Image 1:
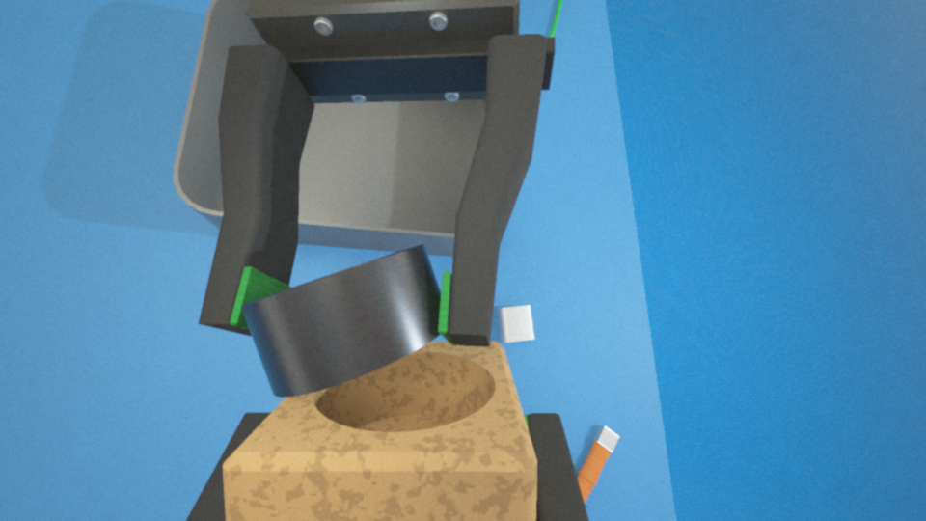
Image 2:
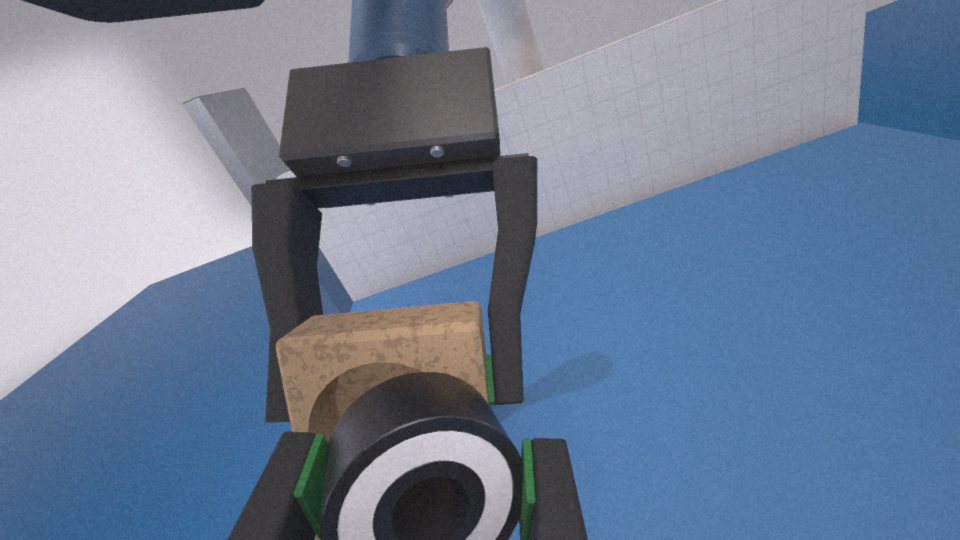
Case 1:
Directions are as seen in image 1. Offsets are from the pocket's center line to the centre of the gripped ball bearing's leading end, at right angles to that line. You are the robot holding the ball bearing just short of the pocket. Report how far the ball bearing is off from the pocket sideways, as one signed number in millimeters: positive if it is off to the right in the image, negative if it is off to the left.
-10 mm

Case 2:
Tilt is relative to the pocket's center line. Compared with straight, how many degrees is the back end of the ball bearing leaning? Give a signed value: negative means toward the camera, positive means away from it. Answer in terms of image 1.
+7°

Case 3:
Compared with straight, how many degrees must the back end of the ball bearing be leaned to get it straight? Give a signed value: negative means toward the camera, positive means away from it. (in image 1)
-7°

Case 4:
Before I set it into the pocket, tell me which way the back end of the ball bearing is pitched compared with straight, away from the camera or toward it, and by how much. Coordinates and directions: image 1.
Away from the camera by 7°

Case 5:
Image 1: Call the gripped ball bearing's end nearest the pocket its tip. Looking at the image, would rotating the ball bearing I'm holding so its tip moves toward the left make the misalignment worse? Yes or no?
No
